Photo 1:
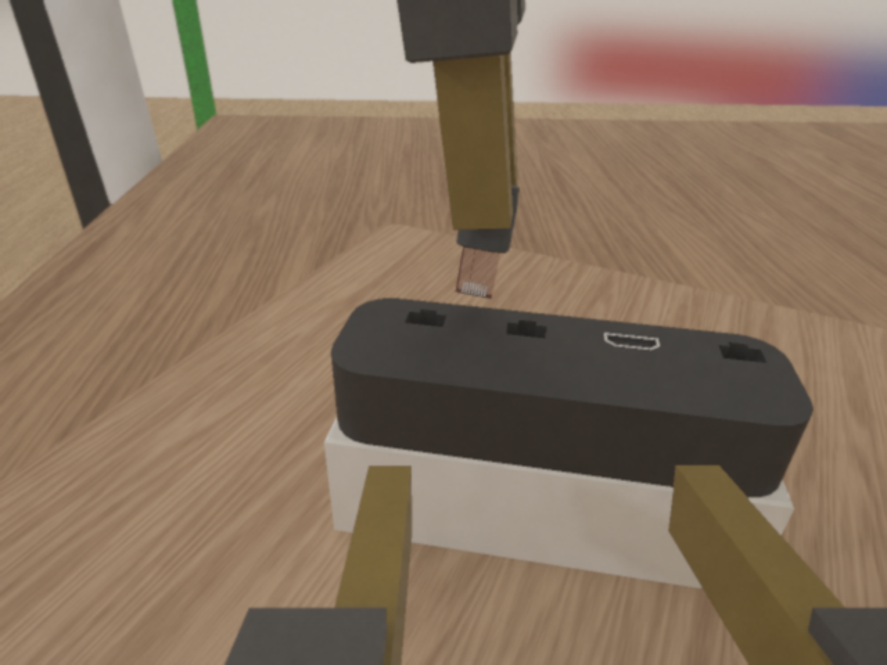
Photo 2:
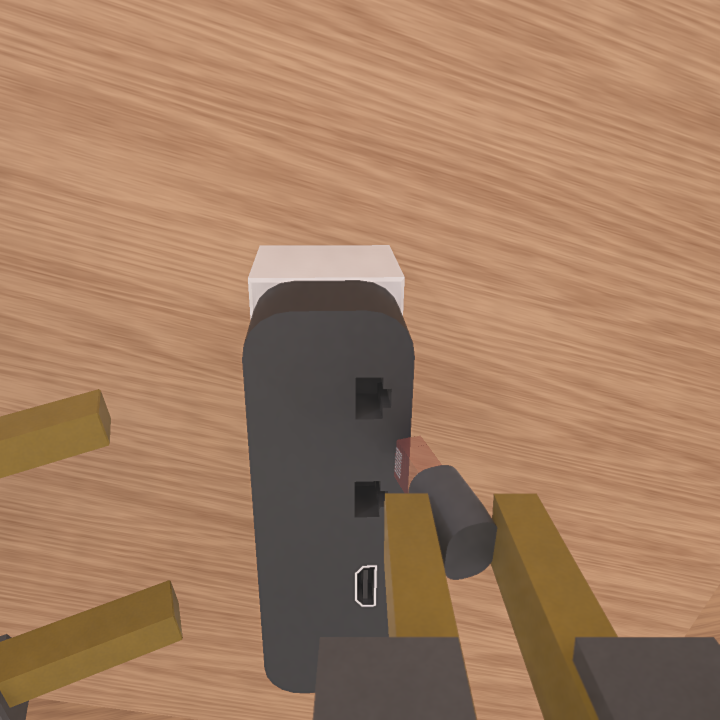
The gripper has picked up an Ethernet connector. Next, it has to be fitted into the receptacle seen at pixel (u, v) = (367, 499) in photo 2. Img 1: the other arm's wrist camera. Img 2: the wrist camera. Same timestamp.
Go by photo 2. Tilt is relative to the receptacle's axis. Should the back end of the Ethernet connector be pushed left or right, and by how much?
Left, 14.6°

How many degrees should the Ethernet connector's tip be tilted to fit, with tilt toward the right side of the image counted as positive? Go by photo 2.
14.6°

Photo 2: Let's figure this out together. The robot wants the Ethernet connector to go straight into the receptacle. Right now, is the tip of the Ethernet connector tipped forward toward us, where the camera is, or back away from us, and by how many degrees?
Forward toward us, 8.1 degrees.

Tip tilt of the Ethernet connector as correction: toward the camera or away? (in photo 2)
As correction, the tip should be tilted 8.1° away from the camera.

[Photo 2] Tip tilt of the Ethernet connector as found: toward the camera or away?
As found, the tip is tilted 8.1° toward the camera.

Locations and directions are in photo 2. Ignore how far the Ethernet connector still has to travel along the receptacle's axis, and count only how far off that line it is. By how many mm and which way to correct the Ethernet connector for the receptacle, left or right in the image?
13 mm left

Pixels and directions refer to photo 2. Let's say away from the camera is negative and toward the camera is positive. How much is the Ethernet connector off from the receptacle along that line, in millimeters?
+16 mm

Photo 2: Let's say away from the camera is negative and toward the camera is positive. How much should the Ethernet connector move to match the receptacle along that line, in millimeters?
-16 mm
